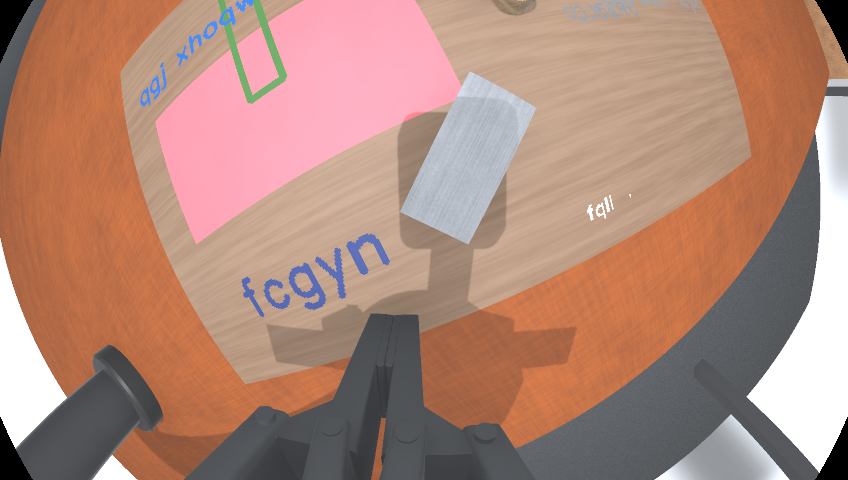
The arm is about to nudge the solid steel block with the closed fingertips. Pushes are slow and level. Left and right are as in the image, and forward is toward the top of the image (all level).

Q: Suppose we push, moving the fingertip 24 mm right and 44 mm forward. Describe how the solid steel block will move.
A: It slides, and turns counterclockwise by about 20° (seen from above).

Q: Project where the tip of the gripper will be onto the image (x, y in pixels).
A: (467, 224)

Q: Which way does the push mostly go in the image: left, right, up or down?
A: up

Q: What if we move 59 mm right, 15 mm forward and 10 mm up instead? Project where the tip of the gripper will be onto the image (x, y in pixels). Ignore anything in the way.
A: (563, 312)

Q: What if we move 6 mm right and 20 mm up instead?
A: (410, 377)
